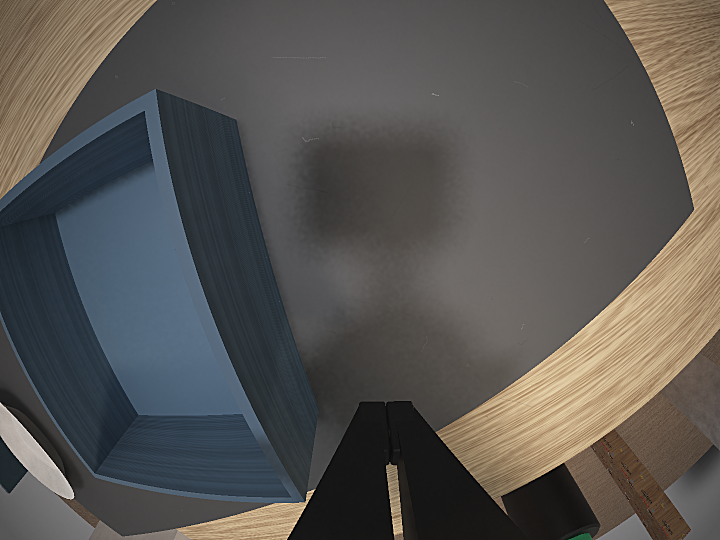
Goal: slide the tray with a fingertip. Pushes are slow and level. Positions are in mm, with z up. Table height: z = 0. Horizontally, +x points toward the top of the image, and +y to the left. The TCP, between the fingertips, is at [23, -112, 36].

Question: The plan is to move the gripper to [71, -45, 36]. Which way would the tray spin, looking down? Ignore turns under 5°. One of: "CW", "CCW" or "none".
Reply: CCW

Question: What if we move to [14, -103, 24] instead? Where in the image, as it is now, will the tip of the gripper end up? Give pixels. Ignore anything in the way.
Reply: [358, 405]

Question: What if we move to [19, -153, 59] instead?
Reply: [520, 451]
